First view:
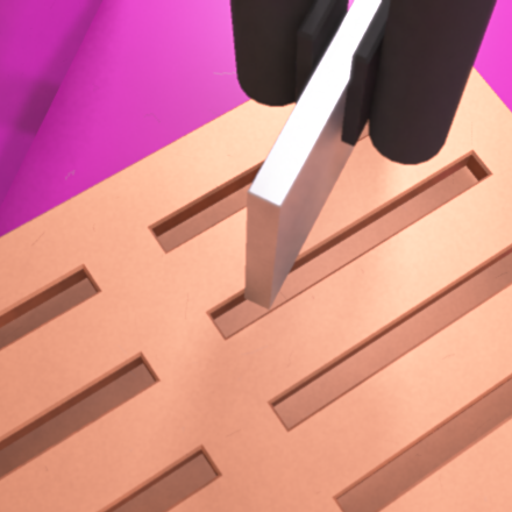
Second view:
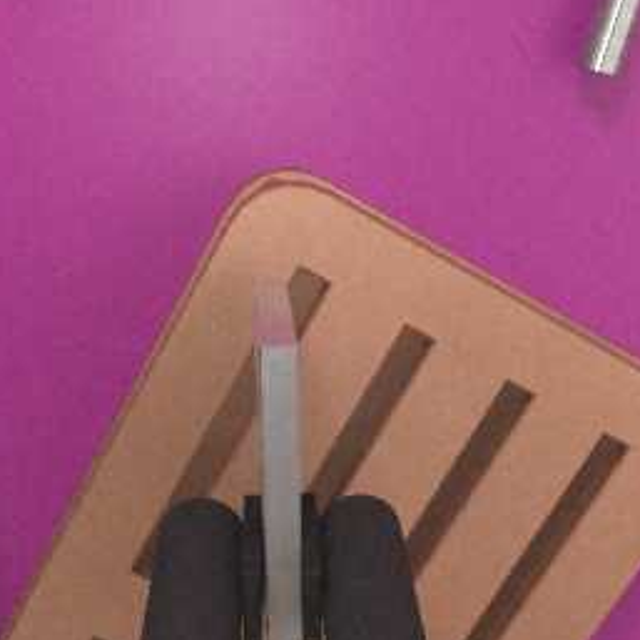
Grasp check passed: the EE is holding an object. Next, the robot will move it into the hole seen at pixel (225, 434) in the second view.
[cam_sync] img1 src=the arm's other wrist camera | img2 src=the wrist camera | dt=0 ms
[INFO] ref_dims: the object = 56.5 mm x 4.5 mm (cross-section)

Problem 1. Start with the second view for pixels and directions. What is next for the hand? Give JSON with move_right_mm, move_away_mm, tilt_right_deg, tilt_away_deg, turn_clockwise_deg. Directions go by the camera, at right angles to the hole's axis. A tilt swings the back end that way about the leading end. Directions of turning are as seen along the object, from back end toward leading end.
{"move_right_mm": -7.2, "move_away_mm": -2.1, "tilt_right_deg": 0, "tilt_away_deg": 0, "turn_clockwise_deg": 30}
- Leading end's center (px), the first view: (330, 166)
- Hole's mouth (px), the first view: (294, 160)
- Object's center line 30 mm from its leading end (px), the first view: (351, 60)
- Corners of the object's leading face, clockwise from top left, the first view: (384, 38), (406, 48), (269, 310), (244, 298)
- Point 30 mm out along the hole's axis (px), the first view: (307, 59)
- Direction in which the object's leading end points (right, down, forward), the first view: [-0.06, 0.31, 0.95]
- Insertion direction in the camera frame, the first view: [-0.06, 0.31, 0.95]
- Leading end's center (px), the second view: (273, 461)
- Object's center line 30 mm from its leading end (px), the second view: (281, 542)
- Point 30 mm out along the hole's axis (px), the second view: (225, 508)
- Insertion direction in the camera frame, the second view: [-0.06, -0.36, 0.93]
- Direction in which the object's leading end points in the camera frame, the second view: [-0.06, -0.36, 0.93]
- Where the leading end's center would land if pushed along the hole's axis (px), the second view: (271, 445)
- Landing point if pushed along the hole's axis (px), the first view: (326, 185)
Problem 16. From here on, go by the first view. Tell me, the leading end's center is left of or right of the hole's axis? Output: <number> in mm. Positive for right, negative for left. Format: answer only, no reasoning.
+6.3
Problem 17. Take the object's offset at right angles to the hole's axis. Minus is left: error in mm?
6.3 mm
